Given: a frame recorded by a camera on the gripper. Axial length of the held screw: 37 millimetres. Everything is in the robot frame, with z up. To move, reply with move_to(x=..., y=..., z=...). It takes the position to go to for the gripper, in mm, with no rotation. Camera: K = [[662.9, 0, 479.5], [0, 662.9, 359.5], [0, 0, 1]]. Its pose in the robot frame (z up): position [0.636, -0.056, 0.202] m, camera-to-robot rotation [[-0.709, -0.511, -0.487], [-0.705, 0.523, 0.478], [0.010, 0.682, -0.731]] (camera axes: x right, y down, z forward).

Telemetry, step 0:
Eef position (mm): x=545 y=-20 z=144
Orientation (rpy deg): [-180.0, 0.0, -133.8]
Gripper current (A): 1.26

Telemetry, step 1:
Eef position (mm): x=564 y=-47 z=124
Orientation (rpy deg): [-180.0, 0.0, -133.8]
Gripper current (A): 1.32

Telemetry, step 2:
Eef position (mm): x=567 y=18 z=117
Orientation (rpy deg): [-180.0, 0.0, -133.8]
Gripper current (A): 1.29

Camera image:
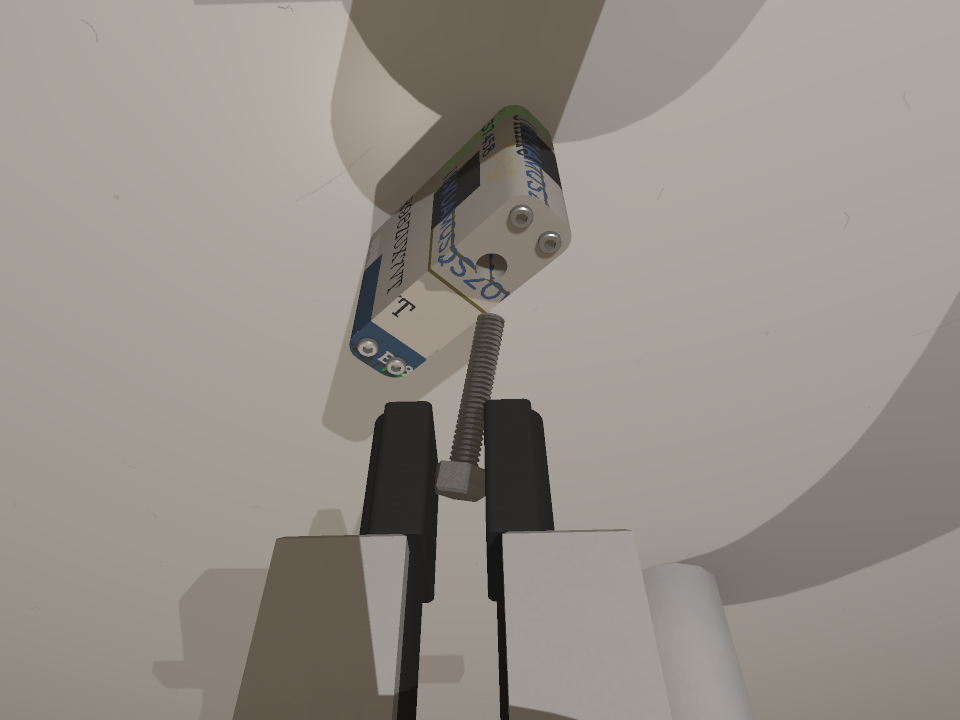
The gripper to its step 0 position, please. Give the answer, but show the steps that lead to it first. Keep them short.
Now at x=567 y=18 z=117
Move by x=-22 y=-38 z=27
x: 567 - 22 = 545
y: 18 - 38 = -20
z: 117 + 27 = 144
So: move_to(x=545, y=-20, z=144)
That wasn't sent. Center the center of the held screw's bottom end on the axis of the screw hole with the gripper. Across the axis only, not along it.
move_to(x=566, y=18, z=117)
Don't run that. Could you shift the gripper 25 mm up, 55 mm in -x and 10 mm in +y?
move_to(x=512, y=28, z=142)
